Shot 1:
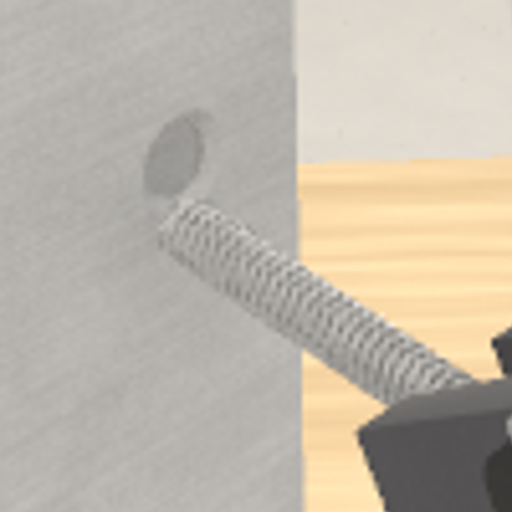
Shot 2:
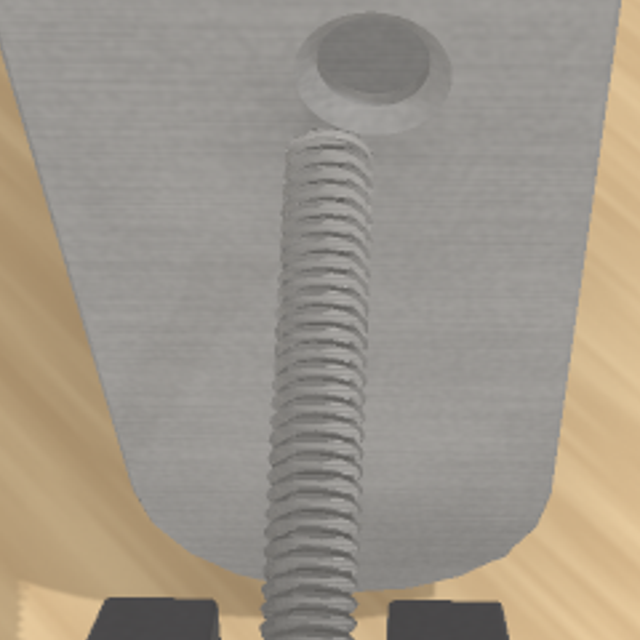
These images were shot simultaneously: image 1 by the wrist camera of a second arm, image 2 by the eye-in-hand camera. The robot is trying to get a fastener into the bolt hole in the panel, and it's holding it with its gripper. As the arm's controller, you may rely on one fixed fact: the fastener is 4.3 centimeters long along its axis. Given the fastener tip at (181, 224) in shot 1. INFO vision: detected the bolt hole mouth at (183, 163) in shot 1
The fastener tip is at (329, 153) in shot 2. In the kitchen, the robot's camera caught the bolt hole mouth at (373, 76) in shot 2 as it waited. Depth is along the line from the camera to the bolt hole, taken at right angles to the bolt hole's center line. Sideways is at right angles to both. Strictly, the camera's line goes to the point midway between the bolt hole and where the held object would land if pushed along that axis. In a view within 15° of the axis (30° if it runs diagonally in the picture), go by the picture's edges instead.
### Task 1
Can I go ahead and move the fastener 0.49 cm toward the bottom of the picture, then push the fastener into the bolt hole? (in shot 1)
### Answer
Not yet. That move goes the wrong way. Swing the fastener's back end 8 deg toward the top of the picture and 5 deg nearer to the camera, pivoting on its tip. Move the fastener 0.49 cm toward the top of the picture. Then guide it straight in.
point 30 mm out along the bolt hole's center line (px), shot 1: (434, 269)
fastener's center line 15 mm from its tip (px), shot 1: (300, 304)
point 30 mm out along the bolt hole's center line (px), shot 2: (360, 479)
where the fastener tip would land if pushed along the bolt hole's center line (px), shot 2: (331, 123)
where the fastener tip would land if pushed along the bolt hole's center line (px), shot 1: (161, 215)
